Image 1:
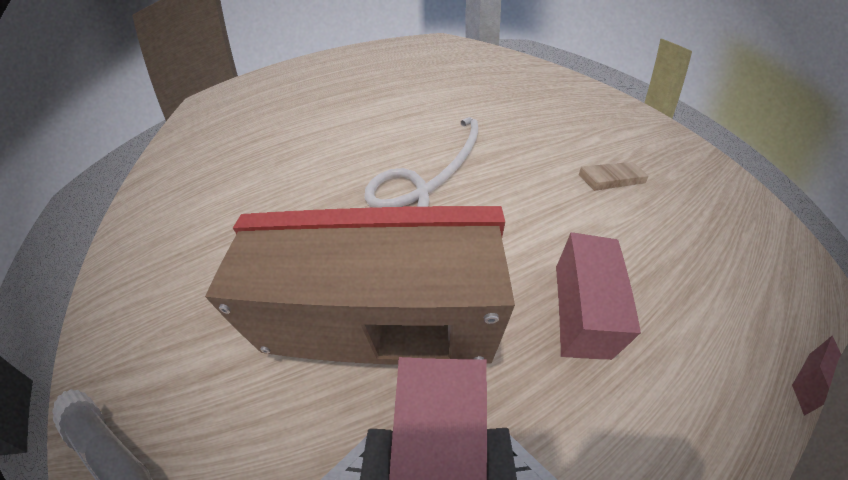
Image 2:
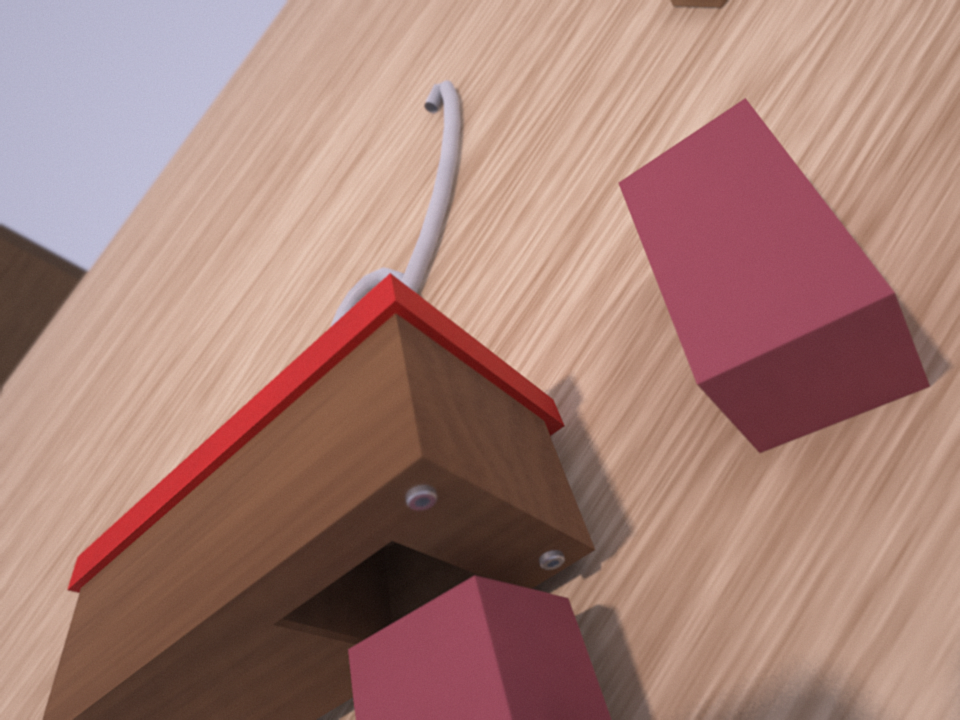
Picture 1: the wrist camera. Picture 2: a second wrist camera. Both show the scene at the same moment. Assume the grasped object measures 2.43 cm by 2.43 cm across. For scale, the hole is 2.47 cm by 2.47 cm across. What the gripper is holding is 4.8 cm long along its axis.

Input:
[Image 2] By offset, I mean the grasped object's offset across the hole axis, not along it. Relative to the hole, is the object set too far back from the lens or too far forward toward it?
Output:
Too far forward toward the lens, 3.4 mm.
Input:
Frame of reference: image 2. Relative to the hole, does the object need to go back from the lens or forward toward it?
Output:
Back from the lens, 3.4 mm.
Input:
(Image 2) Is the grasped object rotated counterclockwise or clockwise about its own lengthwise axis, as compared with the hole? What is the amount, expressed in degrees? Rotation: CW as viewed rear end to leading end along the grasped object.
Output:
0.0°
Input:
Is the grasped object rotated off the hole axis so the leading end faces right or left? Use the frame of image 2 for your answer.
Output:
Left
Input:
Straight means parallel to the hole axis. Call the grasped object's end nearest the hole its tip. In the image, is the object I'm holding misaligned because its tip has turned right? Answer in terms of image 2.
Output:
No
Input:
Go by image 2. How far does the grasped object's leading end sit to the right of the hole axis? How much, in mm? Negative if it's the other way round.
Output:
10.2
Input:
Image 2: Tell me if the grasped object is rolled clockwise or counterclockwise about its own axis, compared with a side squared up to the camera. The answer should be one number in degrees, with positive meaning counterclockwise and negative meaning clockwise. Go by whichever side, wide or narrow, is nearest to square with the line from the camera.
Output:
35.7
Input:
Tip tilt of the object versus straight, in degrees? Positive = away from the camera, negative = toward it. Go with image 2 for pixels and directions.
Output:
-6.4°
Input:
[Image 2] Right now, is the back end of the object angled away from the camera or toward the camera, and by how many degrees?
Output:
Away from the camera, 6.4 degrees
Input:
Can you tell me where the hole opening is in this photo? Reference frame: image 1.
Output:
(410,344)
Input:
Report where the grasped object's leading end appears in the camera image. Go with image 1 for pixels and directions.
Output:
(442,368)
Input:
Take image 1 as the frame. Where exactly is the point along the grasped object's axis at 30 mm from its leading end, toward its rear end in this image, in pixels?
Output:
(438,463)
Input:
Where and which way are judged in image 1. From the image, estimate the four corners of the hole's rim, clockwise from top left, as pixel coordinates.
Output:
(363,325), (451,326), (448,358), (378,357)
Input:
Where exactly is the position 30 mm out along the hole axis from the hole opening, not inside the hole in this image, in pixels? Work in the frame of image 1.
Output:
(406,439)
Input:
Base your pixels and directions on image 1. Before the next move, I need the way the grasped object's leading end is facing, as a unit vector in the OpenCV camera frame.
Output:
[0.04, -0.80, 0.60]
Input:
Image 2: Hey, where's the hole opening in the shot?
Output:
(393,604)
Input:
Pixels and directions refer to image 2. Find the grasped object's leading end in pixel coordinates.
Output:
(463,622)
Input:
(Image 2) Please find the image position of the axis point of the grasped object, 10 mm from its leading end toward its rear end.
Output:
(480,694)
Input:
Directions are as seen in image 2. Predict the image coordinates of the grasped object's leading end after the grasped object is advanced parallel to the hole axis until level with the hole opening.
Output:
(455,581)
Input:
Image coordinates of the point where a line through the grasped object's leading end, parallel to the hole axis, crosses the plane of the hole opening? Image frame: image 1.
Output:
(442,349)
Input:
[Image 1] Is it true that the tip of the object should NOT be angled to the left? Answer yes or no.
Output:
no
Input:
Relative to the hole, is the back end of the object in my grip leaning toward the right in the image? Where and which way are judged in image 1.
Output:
No
